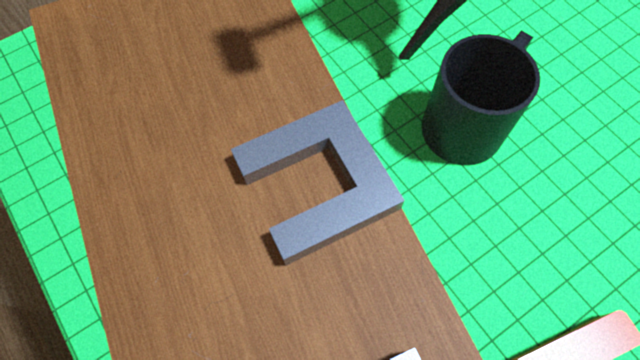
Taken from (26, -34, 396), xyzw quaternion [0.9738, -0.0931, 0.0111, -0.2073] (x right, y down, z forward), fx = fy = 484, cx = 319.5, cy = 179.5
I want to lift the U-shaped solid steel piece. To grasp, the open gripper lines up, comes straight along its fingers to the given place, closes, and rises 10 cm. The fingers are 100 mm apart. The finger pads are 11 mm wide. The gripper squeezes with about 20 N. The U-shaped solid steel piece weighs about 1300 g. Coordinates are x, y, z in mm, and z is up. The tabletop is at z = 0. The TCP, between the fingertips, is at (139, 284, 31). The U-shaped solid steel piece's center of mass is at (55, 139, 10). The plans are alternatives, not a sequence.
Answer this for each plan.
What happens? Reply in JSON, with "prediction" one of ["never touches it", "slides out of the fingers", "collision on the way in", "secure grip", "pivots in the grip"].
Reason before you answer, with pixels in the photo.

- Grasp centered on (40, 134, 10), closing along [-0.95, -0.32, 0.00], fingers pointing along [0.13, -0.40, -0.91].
Open fingertips: (256, 209) and (357, 157)
Their height above the table: 10 mm
Way in: a finger hits the U-shaped solid steel piece at (356, 143).
Answer: {"prediction": "collision on the way in"}

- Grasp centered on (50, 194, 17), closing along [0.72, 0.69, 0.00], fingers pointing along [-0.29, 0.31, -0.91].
Open fingertips: (273, 159) and (338, 81)
Their height above the table: 17 mm
Way in: a finger hits the U-shaped solid steel piece at (277, 160).
Answer: {"prediction": "collision on the way in"}
